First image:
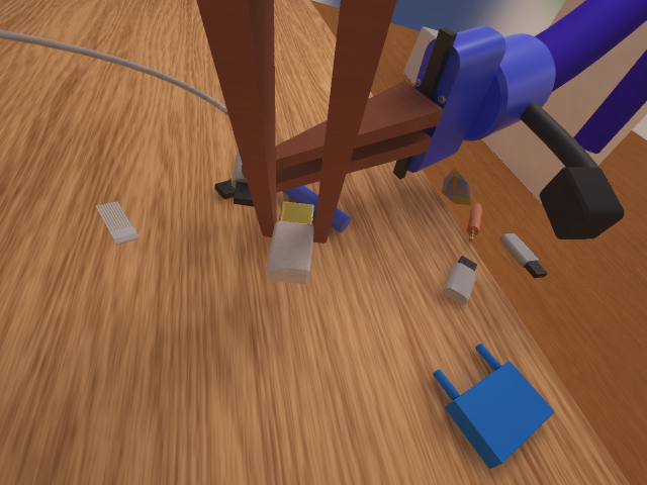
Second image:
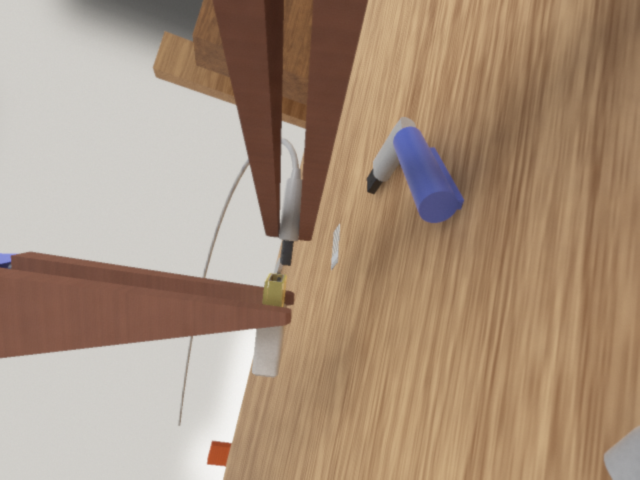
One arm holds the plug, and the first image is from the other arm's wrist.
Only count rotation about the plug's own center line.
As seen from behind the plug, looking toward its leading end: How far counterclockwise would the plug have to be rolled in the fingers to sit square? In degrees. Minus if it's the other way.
-9
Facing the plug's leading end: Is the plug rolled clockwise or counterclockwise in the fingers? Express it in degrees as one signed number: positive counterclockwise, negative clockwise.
-9
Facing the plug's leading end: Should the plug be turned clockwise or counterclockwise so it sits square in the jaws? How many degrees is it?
9° counterclockwise
